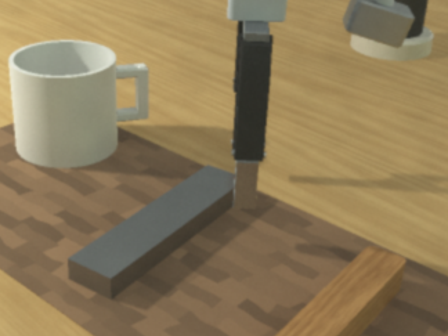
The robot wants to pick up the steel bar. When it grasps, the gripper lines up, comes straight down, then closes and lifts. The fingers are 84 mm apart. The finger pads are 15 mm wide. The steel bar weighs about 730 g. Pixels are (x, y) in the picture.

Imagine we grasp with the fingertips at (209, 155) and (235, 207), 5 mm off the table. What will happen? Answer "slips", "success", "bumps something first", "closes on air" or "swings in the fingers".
slips
